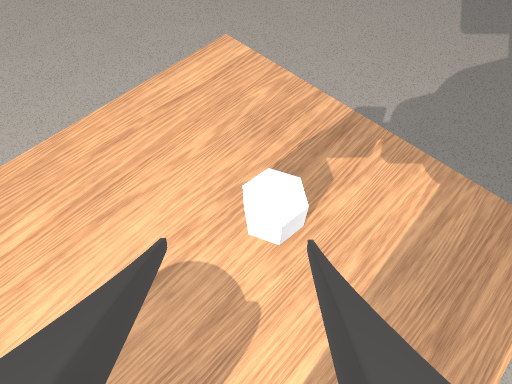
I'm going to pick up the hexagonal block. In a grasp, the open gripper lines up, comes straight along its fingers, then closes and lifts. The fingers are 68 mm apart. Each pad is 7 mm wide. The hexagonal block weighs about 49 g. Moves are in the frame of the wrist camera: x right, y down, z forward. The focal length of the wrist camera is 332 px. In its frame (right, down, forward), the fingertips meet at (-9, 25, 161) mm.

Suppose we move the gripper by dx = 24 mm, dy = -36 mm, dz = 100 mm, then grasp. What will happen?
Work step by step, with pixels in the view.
Open fingertips: (231, 177) and (318, 178)
Their height above the table: 25 mm
Way in: clear.
The fingers overlap it by 14 mm from their tips.
Width at the pads: 45 mm
Once gripped, the pads press on it about 10° from head-on.
Weight: about 49 g
Center of mass: (274, 206)
The pads can hold that.
Answer: It's held firmly, and lifts cleanly.

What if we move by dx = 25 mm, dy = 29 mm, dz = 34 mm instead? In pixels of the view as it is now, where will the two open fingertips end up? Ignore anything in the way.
(224, 282) and (340, 284)

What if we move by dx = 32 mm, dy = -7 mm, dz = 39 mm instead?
(238, 221) and (351, 222)

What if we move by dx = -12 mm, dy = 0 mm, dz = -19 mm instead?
(127, 250) and (286, 251)
